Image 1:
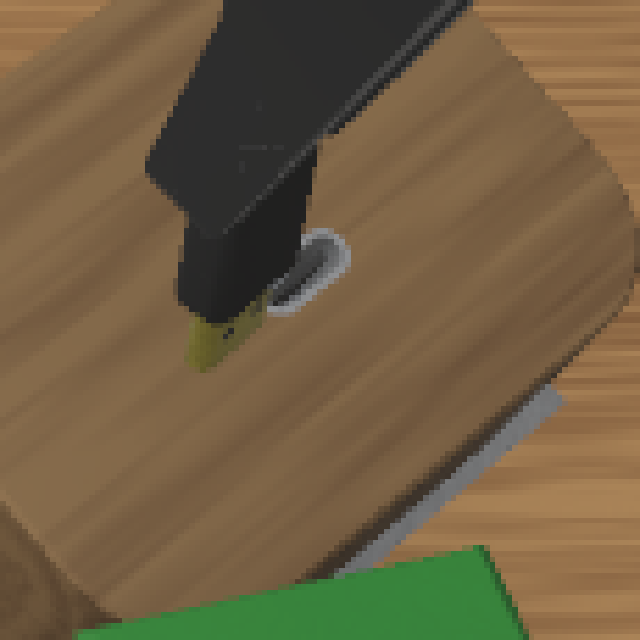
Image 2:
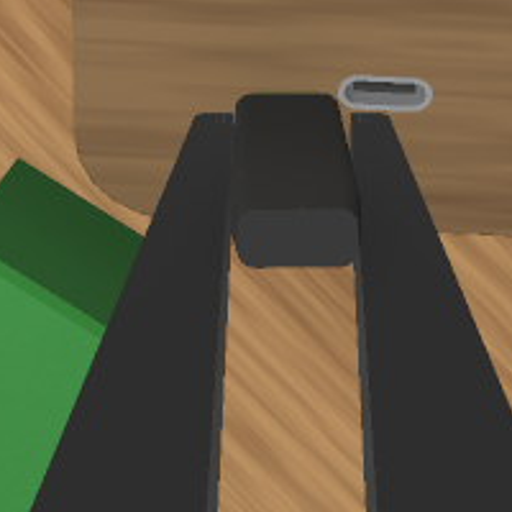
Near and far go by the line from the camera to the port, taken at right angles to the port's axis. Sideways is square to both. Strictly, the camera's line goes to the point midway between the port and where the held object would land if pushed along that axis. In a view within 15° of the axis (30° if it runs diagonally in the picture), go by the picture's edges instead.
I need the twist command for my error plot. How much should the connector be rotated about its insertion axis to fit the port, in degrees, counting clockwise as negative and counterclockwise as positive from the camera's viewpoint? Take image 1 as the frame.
-3°
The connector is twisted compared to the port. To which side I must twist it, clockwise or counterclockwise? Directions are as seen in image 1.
Clockwise
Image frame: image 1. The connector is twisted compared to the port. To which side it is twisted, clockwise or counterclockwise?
Counterclockwise
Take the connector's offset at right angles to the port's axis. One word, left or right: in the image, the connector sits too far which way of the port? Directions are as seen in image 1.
left
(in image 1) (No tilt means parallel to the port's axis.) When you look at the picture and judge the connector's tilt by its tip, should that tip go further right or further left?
The tip should go further left.
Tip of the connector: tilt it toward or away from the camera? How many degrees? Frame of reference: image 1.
Away, 4°
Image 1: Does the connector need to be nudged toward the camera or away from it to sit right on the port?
Away from it
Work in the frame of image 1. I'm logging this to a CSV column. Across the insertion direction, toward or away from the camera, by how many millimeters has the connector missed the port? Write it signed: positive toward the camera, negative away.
10.6
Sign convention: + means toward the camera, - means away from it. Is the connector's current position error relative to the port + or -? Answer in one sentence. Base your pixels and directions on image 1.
The error is +.
